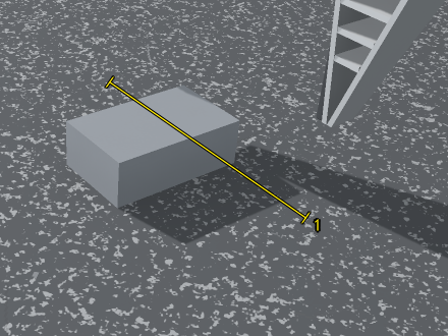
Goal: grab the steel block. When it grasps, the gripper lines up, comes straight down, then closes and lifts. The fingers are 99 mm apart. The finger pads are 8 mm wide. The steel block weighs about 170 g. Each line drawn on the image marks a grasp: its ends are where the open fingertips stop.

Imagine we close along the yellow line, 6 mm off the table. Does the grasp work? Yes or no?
Yes
